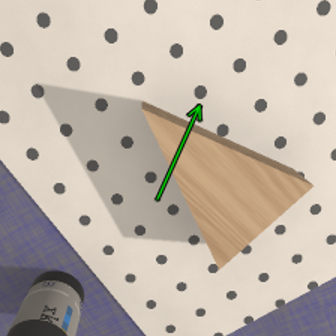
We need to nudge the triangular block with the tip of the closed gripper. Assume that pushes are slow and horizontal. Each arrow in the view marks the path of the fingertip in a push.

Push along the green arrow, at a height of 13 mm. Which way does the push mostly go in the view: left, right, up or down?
up

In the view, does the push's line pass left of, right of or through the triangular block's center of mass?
Left of it

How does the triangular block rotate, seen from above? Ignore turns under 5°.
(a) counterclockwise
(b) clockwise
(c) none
b
